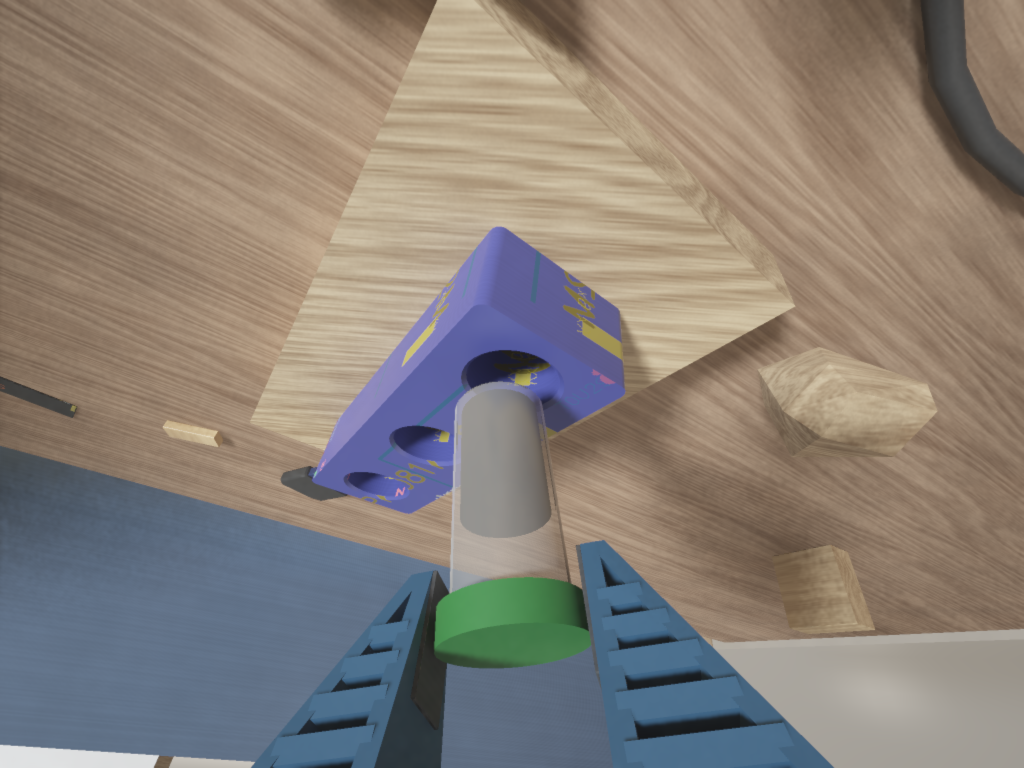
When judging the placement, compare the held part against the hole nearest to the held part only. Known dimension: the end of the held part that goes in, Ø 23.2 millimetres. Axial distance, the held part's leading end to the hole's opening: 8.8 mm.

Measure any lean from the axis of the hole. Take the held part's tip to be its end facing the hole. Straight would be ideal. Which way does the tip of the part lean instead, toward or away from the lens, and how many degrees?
Away from the lens, 8.6°
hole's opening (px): (512,385)
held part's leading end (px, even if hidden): (498,410)
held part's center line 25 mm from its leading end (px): (504,493)
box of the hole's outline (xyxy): [465, 353, 559, 411]
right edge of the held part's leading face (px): (537,410)
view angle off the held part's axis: 48.4 degrees
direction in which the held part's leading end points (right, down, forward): [-0.07, -0.70, 0.71]
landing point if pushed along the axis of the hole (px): (502,384)
